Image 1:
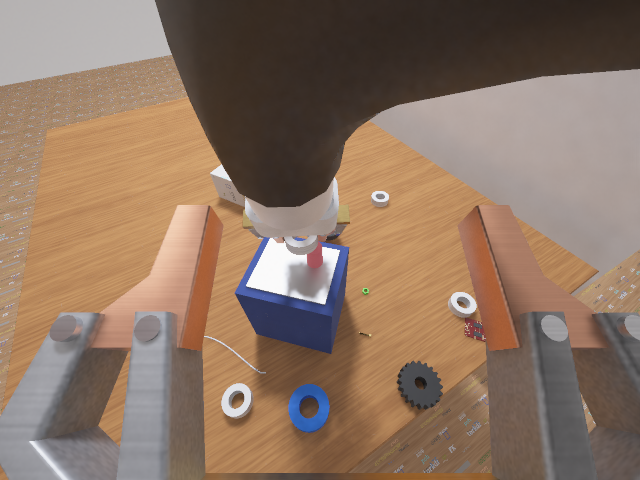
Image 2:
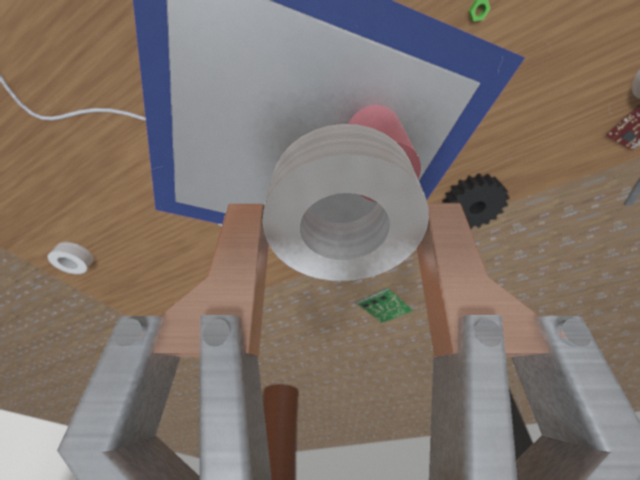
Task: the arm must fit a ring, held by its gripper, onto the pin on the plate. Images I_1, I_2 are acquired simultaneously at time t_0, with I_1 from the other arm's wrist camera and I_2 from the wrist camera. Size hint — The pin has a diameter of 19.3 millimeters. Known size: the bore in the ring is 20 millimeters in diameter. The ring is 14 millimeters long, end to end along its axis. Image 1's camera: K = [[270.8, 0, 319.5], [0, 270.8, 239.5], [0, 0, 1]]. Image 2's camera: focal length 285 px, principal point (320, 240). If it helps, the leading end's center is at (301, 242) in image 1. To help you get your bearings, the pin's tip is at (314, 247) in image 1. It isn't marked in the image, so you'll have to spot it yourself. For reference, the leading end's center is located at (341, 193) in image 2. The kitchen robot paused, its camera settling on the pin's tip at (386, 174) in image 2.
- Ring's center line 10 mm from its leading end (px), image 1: (301, 236)
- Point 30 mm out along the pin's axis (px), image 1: (312, 229)
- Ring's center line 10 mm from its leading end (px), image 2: (343, 218)
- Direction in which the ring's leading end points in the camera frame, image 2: [0.01, -0.69, 0.72]
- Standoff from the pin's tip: 9.8 mm
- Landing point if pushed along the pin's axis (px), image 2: (339, 174)
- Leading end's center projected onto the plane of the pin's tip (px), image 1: (302, 247)
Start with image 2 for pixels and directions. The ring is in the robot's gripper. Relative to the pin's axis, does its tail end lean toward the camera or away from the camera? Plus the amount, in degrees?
0 degrees
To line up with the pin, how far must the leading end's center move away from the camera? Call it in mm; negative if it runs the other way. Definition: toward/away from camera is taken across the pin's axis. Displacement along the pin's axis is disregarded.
3.8
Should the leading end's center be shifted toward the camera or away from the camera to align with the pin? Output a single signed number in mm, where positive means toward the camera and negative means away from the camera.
-3.8
